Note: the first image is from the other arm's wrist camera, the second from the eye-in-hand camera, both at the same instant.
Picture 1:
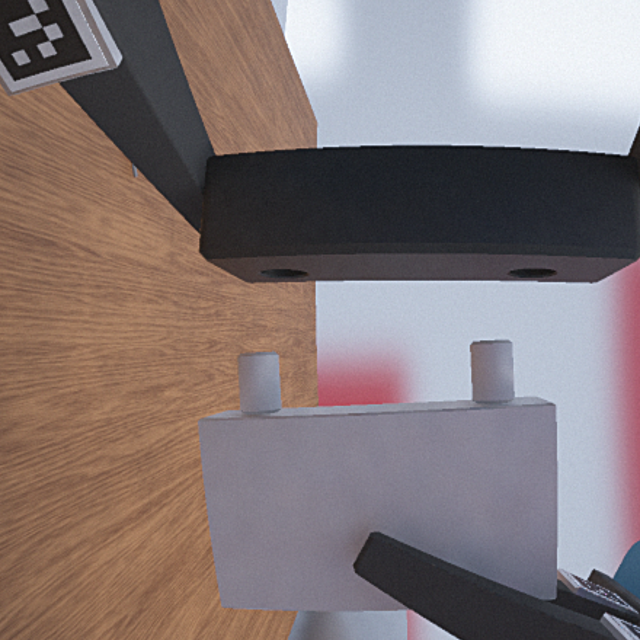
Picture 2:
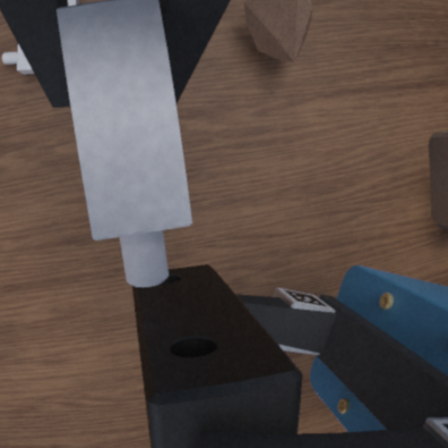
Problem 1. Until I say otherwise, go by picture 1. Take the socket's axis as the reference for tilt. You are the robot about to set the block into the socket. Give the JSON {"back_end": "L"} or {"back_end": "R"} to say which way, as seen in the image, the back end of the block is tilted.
{"back_end": "R"}

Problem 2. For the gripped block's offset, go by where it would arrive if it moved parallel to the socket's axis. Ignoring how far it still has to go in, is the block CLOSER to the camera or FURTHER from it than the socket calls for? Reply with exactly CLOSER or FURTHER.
FURTHER

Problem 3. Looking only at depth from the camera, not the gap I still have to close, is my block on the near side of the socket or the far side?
It's on the far side.

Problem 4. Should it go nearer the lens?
Yes

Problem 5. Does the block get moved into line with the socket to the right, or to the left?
right

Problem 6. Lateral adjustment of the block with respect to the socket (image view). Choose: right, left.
Right

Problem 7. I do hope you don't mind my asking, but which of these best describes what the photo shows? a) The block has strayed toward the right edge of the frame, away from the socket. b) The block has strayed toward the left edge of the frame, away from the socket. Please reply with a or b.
b

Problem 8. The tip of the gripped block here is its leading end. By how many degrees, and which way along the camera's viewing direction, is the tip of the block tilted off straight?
2° toward the camera

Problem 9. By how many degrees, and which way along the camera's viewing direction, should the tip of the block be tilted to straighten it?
2° away from the camera

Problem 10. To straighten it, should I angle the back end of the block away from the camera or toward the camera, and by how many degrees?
Toward the camera, 2 degrees
